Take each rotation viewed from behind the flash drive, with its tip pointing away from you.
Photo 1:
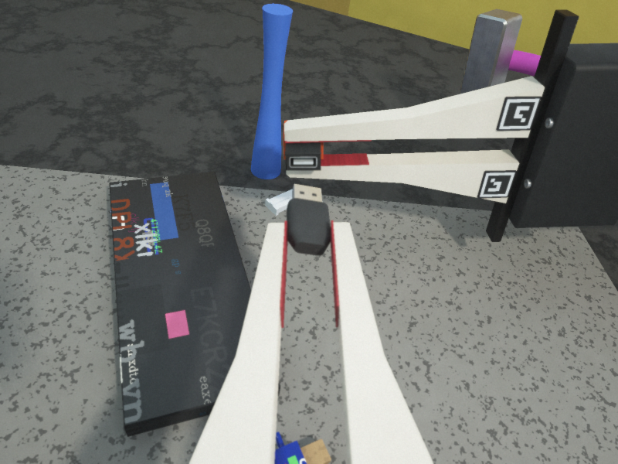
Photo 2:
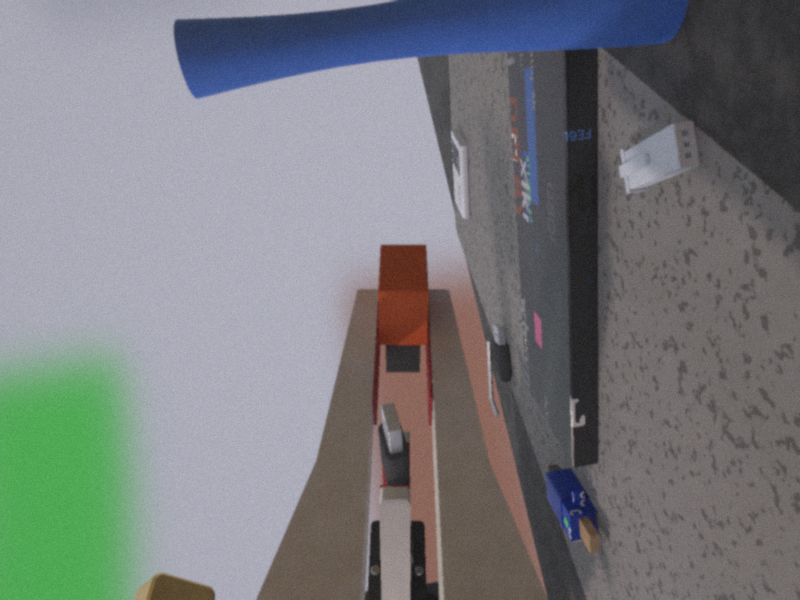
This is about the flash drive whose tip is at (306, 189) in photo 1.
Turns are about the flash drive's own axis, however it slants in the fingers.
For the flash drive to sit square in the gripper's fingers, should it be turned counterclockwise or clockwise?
counterclockwise
